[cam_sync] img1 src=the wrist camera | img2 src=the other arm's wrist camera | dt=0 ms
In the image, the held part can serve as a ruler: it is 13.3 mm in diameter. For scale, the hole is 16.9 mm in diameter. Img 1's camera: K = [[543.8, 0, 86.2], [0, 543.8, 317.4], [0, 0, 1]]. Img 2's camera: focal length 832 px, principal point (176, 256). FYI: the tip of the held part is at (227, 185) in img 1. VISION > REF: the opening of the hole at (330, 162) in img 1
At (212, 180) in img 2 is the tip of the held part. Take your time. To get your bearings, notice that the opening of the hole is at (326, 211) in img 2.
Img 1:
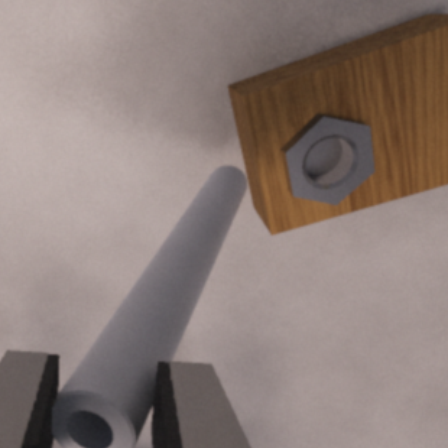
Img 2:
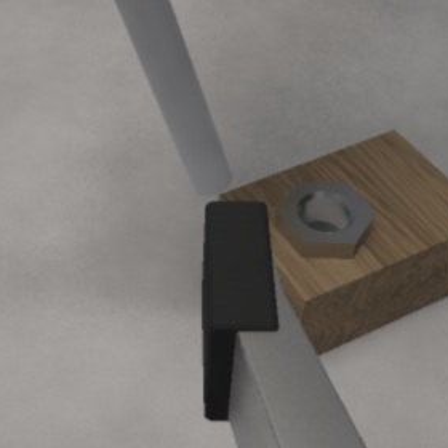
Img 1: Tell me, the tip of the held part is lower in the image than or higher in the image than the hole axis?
Lower
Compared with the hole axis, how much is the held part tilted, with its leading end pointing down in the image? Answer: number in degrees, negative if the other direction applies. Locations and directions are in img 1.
0
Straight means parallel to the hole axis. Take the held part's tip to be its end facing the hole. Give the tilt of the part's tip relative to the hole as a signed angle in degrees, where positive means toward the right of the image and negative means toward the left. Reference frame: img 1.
+17°
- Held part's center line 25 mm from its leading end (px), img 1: (215, 206)
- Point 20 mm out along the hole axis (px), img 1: (349, 176)
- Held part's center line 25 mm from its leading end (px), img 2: (189, 122)
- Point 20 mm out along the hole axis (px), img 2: (334, 167)
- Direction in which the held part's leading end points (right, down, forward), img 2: [0.29, 0.61, 0.74]
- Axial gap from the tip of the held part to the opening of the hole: 22.3 mm
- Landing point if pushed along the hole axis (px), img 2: (210, 229)
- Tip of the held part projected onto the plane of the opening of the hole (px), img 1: (217, 168)
